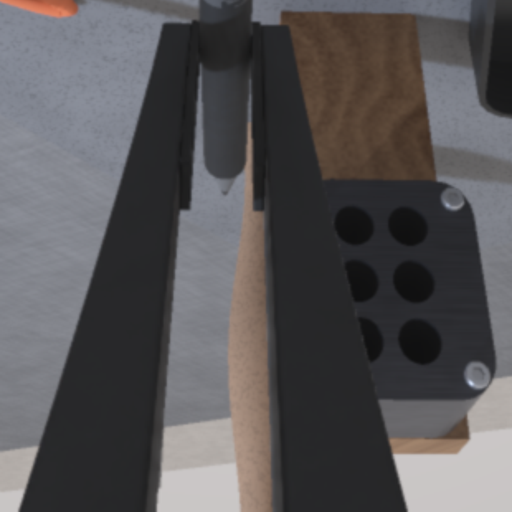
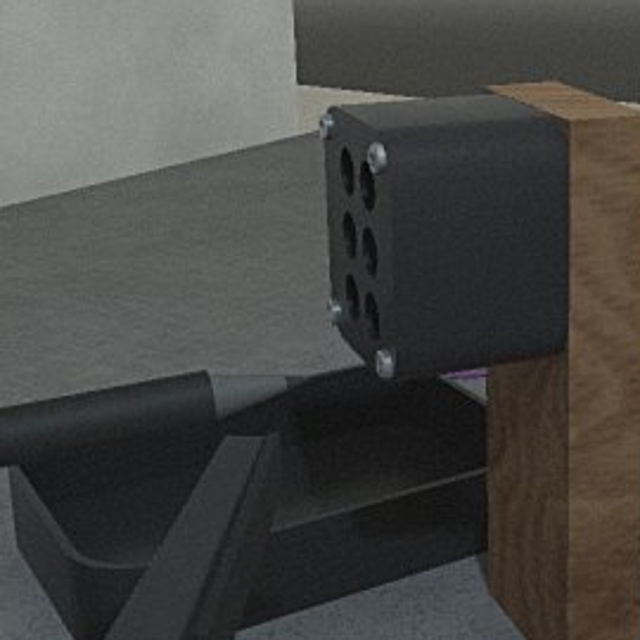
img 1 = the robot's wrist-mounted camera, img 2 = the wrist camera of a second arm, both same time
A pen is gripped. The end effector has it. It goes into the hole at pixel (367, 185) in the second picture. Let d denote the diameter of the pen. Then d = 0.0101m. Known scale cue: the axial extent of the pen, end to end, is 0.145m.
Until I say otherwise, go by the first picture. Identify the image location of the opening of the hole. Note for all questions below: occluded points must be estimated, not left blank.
[362, 340]
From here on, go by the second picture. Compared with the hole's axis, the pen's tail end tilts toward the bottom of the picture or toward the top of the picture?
Down
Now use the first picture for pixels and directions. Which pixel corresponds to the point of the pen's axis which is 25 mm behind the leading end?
[225, 145]
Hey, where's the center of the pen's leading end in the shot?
[225, 194]
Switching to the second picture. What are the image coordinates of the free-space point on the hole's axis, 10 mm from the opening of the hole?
[320, 190]
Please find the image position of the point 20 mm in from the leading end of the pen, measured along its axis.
[199, 399]
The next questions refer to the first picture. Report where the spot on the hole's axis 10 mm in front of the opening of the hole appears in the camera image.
[367, 327]
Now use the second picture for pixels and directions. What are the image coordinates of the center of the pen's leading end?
[308, 378]
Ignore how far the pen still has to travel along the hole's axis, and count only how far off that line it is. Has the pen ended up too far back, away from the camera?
No
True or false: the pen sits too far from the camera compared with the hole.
False
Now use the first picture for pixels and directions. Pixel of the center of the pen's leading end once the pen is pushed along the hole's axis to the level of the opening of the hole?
[224, 230]
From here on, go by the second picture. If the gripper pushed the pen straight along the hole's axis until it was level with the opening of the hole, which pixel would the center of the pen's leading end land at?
[426, 360]
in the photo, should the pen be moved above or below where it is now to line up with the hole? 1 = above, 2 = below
1
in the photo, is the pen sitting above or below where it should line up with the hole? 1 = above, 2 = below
2
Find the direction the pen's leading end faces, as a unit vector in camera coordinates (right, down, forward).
[0.90, -0.15, 0.42]
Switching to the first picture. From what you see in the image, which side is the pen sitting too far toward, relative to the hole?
The left
